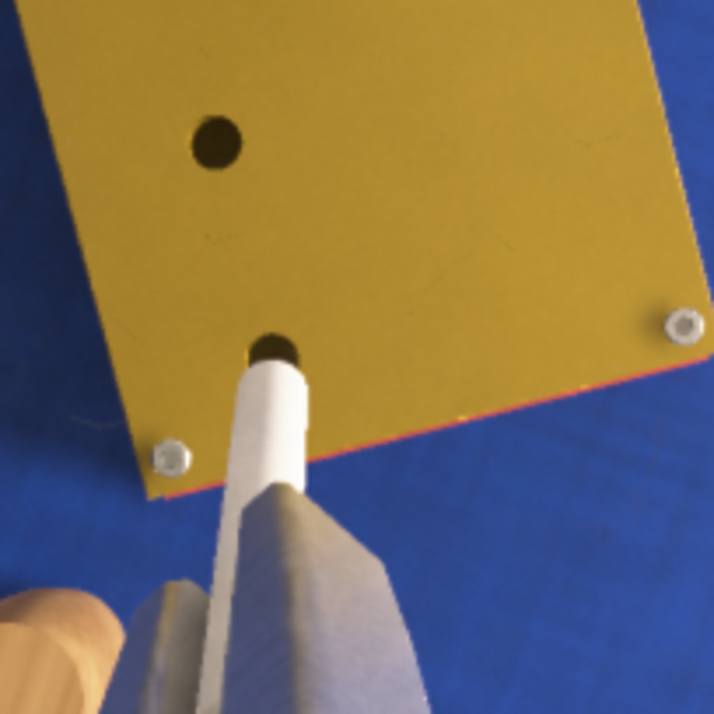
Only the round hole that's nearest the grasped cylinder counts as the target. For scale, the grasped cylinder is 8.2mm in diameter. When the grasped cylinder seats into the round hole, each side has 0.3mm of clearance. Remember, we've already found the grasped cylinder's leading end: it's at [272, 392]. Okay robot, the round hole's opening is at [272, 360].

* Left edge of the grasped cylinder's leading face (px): [237, 393]
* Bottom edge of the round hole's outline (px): [272, 388]
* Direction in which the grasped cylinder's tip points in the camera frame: [-0.06, -0.40, 0.91]
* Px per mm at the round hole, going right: 6.3

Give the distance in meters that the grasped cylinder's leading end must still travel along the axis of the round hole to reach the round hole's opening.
Hard to tell when looking along the axis: probably 0.058 to 0.086 m. A look from the side would settle it.
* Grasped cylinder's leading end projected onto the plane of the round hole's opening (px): [309, 379]
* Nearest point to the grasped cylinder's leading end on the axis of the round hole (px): [222, 367]

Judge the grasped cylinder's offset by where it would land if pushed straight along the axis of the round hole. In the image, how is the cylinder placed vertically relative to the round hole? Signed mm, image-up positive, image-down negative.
-3 mm

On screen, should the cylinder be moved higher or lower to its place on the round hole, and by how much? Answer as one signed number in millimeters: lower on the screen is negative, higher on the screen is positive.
+3 mm

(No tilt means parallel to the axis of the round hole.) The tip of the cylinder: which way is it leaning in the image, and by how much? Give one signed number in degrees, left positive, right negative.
3.0°

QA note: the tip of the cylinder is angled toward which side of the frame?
Left

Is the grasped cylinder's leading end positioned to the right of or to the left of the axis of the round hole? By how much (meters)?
0.006 m right

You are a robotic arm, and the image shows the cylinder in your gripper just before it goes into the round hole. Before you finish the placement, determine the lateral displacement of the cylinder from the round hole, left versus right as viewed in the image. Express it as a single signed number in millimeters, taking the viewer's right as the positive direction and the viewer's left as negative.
+6 mm

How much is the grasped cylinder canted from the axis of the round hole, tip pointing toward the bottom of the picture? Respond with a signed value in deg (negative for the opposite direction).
-20.5

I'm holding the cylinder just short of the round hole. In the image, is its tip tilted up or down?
Up
